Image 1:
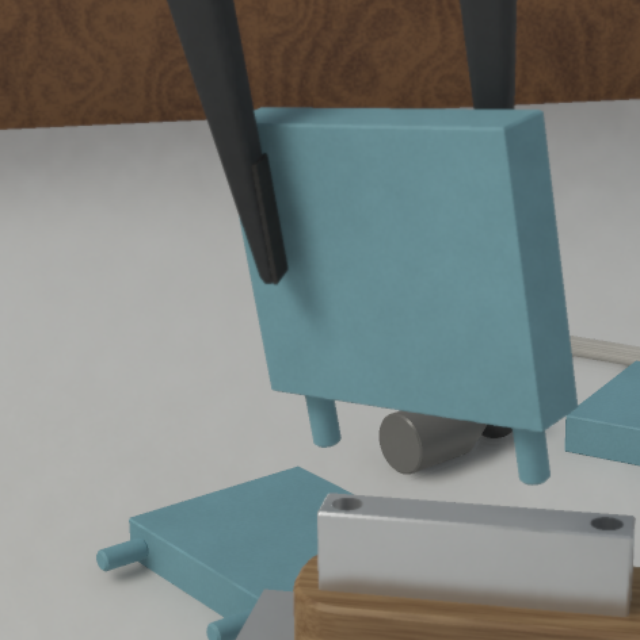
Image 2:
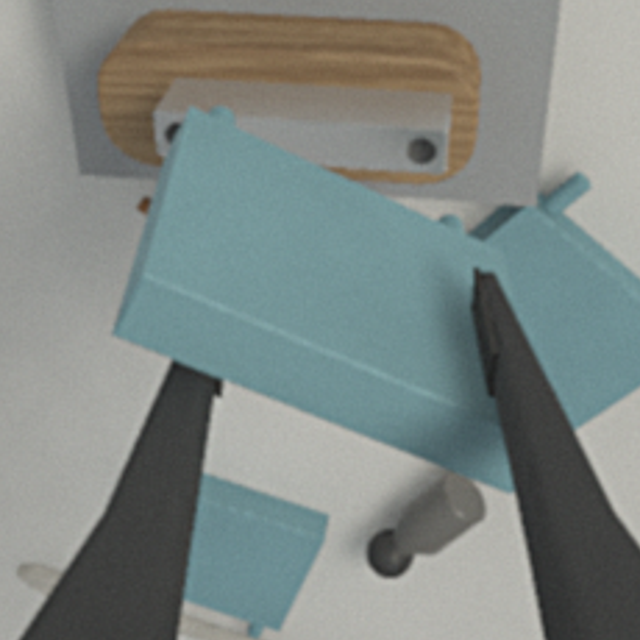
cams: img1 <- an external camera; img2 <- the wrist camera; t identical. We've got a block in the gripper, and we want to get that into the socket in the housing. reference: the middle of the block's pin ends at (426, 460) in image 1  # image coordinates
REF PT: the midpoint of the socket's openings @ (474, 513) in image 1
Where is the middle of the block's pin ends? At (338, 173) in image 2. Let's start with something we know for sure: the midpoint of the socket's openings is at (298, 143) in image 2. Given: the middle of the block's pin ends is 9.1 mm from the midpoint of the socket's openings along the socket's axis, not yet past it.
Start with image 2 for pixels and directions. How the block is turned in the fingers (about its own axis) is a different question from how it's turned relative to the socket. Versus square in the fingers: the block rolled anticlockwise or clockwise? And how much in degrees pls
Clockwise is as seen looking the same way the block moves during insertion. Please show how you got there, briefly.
Across its leading end, its midline runs from (207, 112) to (460, 230)
Square in the fingers, that would run from (195, 173) to (480, 173)
So it's rolled about 28° clockwise
Final answer: 28° clockwise

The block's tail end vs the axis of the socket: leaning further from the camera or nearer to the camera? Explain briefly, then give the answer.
Leading end at (338, 173)
50 mm back along its center line: (339, 343)
If it were straight, that would be at (288, 354)
The difference has a component of 23.1 px nearer to the camera
At about 5.66 px/mm, that's 23.1 / 5.66 = 4.1 mm
Its tail end leans asin(4.1 / 50) = 5° that way, so its leading end points further from the camera
Final answer: Nearer

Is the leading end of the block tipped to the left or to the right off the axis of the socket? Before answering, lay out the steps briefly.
Leading end at (338, 173)
50 mm back along its center line: (339, 343)
If it were straight, that would be at (288, 354)
The difference has a component of 44.8 px to the right
At about 7.37 px/mm, that's 44.8 / 7.37 = 6.1 mm
Its tail end leans asin(6.1 / 50) = 7° that way, so its leading end points to the left
Final answer: Left

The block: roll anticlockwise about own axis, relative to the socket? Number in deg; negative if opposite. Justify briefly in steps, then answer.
Across its leading end, its midline runs from (207, 112) to (460, 230)
Matched to the socket, that would run from (195, 173) to (480, 173)
So it's rolled about 28° clockwise
Final answer: -28

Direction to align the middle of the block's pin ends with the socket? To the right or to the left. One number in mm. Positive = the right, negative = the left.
-8.3

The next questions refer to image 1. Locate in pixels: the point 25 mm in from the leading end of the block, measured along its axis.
(405, 325)

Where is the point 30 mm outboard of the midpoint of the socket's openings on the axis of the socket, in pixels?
(477, 349)

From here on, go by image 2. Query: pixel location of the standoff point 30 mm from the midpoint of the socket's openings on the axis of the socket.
(267, 232)

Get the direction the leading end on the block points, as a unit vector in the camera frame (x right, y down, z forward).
[0.00, -0.52, 0.85]

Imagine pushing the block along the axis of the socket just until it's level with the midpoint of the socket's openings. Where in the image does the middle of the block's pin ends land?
(344, 148)

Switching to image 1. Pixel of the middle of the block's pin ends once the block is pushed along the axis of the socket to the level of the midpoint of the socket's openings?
(426, 509)

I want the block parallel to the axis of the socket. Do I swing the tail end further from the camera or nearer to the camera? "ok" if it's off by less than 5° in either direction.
ok
